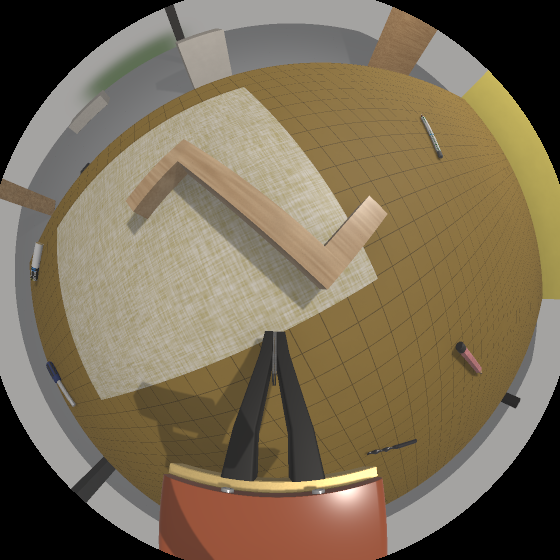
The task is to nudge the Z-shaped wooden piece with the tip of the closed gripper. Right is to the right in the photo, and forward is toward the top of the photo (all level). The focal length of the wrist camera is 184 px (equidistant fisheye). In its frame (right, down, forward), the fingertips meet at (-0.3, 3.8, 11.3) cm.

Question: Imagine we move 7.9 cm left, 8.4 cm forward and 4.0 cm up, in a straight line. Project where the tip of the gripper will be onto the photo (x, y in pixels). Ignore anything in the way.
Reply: (135, 196)

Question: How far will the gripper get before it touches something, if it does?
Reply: All the way
